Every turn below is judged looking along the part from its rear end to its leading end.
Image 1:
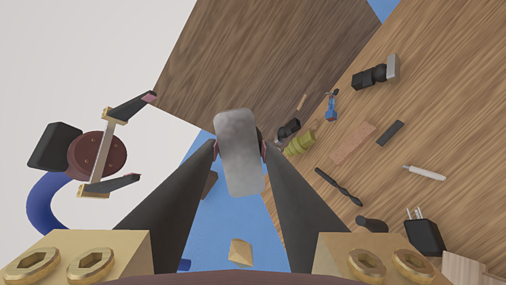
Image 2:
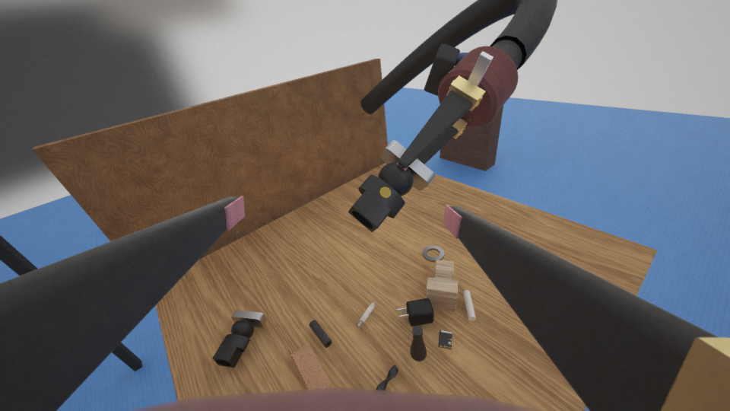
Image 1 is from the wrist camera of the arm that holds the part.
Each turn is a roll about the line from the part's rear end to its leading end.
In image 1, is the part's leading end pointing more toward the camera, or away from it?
away
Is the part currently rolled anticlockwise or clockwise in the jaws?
anticlockwise
